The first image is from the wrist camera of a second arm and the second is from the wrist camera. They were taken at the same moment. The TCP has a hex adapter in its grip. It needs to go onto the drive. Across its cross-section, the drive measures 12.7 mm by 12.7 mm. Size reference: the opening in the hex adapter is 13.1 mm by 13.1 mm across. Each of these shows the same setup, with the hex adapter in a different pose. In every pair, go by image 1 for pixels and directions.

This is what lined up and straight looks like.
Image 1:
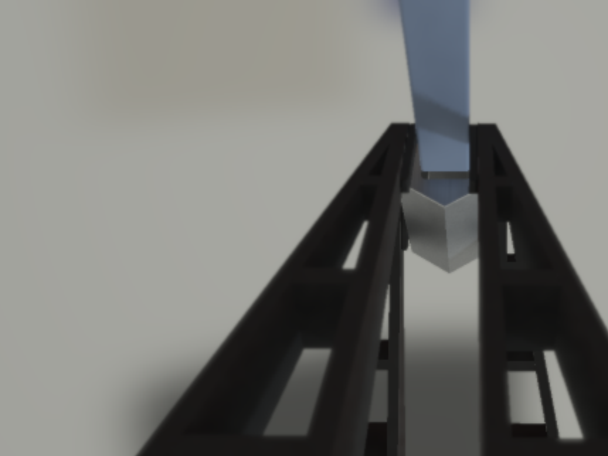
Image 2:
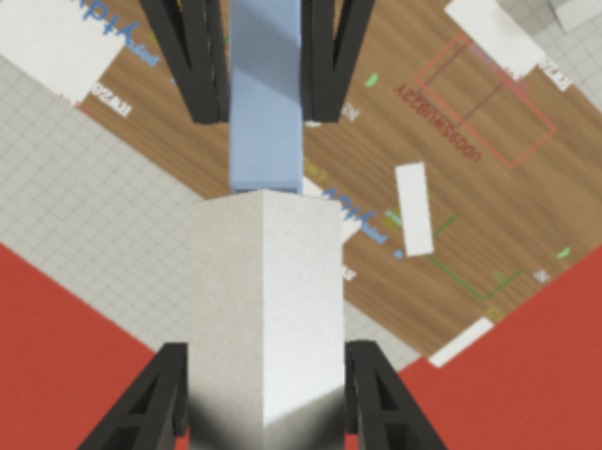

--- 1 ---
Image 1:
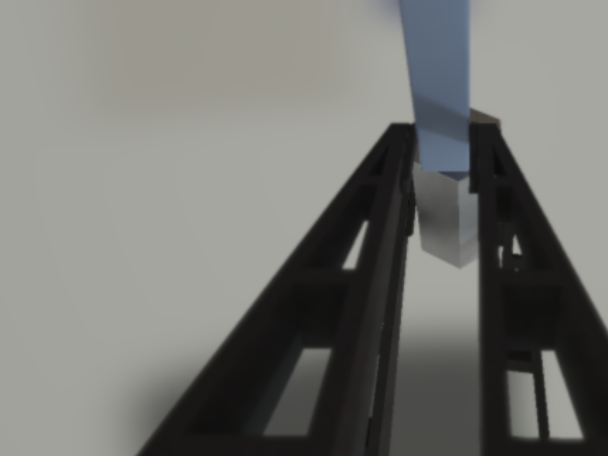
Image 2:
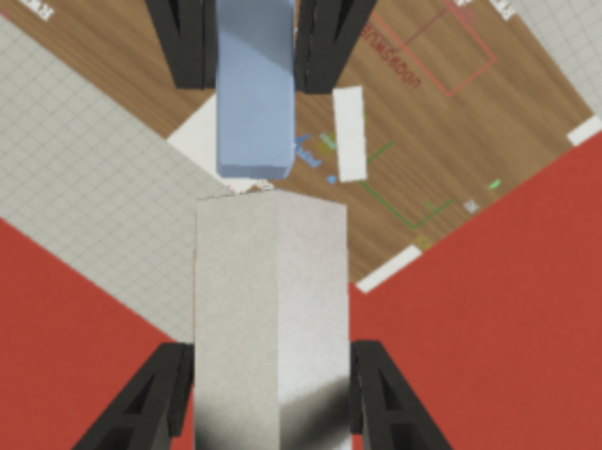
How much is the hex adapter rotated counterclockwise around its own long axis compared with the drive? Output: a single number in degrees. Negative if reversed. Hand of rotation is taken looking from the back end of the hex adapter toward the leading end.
-2.3
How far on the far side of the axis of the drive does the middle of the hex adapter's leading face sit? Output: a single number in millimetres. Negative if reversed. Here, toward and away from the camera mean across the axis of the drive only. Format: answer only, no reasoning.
7.5
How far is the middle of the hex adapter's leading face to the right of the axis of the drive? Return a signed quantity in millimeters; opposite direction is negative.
3.3
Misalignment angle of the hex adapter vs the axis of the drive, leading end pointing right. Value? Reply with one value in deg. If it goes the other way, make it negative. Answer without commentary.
0.5
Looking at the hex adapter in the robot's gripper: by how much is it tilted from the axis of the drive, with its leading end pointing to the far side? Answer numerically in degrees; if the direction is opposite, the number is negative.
6.8
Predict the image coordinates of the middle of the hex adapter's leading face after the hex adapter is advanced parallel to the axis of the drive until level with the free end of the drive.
(456, 128)
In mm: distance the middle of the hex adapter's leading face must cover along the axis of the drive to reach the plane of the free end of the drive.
5.7 mm

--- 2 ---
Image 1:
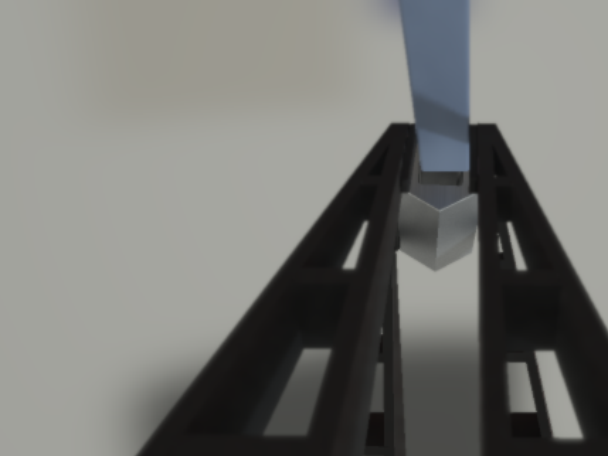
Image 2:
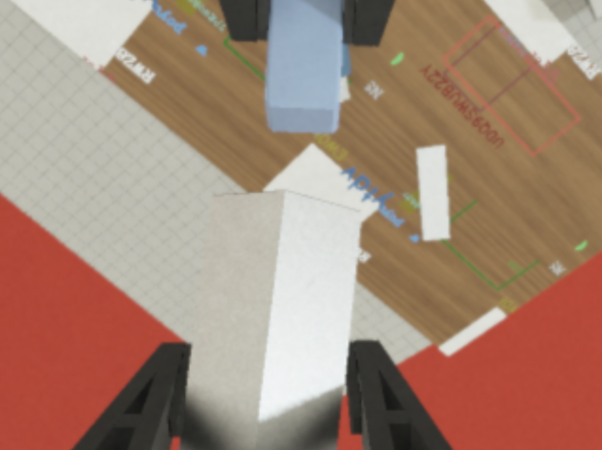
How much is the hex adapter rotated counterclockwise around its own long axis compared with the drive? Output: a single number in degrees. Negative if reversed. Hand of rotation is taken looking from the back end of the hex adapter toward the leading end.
0.0
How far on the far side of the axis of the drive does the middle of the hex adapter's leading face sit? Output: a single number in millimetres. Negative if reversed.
5.0
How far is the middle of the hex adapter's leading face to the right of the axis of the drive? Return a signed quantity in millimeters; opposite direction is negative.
-1.5
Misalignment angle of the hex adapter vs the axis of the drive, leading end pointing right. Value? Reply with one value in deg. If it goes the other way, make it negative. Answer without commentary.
4.0
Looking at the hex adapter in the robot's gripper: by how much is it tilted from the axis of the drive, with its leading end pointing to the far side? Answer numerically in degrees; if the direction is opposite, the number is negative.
-0.6
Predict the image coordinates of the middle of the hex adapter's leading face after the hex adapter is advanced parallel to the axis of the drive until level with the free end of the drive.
(439, 137)
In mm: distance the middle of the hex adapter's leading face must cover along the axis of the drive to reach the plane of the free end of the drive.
15.7 mm

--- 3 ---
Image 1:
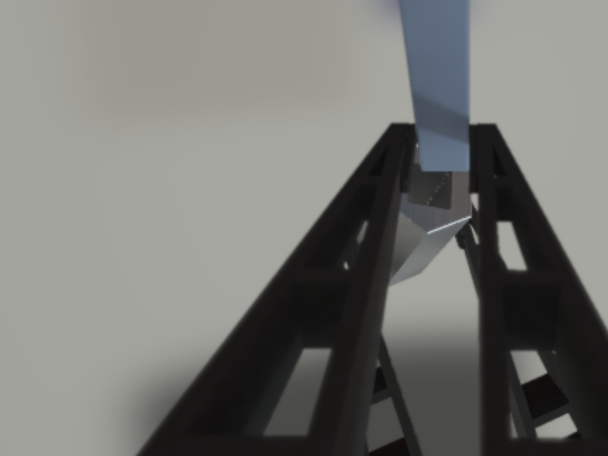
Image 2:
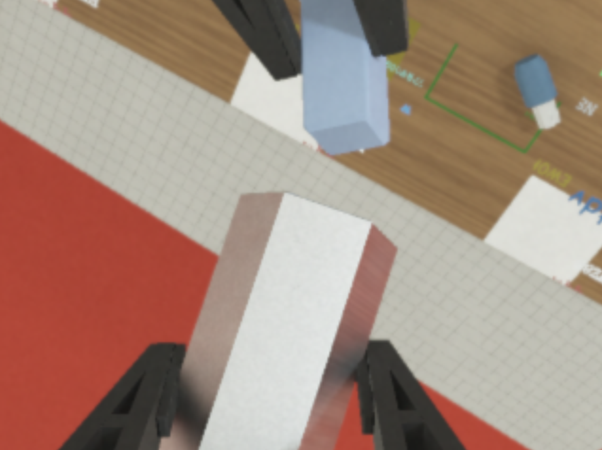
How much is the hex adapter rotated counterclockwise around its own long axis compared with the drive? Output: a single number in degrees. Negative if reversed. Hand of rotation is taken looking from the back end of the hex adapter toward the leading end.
0.5
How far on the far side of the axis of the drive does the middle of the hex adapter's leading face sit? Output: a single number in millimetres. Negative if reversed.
-1.4
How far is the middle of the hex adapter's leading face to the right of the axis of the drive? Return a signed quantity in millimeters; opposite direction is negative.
-5.0
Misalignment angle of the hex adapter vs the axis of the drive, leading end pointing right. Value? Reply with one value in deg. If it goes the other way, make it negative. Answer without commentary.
20.5
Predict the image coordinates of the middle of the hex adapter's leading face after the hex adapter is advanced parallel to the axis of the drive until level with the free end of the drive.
(427, 158)
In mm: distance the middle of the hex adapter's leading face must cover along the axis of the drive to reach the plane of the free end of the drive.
15.5 mm

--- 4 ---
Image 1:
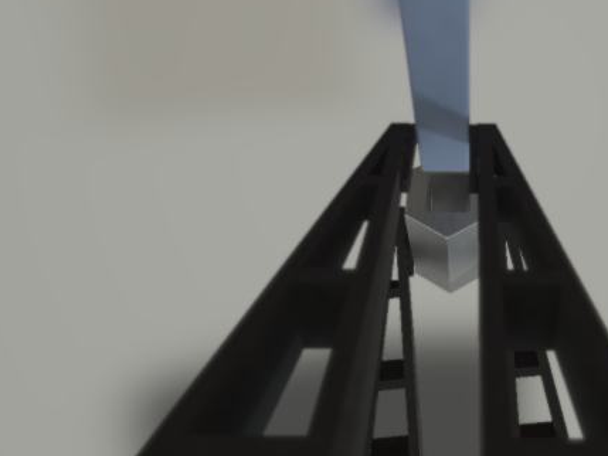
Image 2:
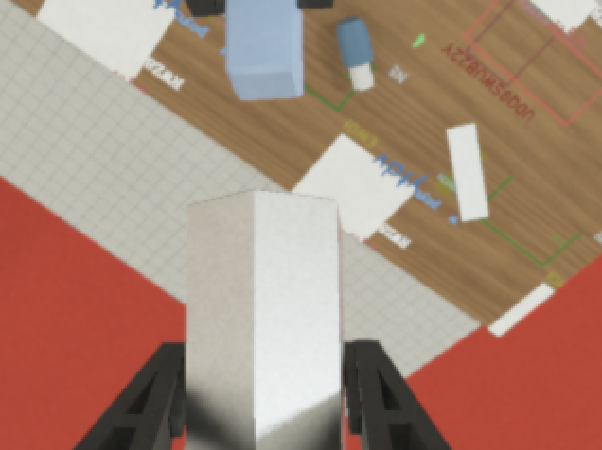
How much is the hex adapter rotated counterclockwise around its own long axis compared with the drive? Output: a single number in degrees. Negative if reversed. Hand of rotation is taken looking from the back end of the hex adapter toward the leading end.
0.0
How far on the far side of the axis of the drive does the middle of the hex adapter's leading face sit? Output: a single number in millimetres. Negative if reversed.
0.1
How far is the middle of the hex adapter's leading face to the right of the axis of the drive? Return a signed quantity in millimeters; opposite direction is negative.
0.1
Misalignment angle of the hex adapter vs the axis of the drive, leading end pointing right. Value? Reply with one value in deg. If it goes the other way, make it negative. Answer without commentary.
0.4
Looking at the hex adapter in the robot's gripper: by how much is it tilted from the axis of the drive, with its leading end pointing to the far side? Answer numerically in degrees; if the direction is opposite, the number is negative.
0.0
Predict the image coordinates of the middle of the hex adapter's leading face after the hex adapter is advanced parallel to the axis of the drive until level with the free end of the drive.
(446, 152)
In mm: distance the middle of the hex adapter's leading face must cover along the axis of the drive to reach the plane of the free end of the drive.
24.0 mm
